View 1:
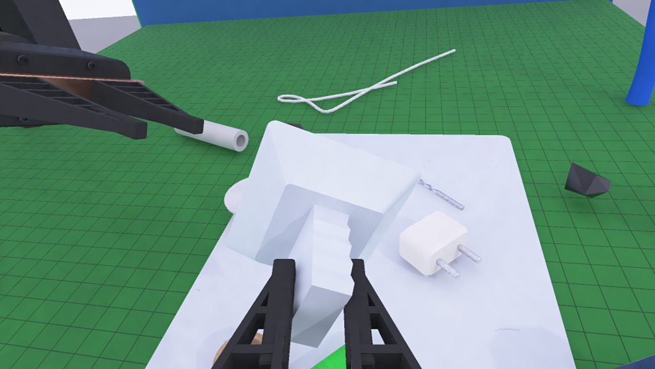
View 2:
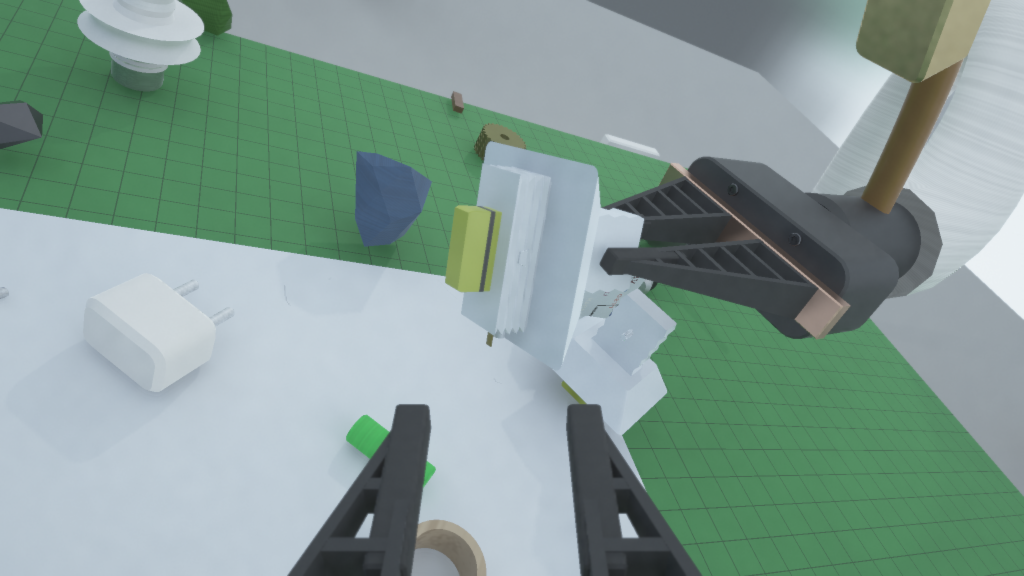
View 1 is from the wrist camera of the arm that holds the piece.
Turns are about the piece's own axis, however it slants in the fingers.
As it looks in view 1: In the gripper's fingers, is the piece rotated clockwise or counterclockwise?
clockwise
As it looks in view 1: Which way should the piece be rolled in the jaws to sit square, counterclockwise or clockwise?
counterclockwise
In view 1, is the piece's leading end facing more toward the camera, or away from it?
away
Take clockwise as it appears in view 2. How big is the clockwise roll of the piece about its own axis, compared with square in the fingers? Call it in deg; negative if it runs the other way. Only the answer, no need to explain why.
-22
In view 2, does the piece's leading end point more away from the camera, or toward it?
toward
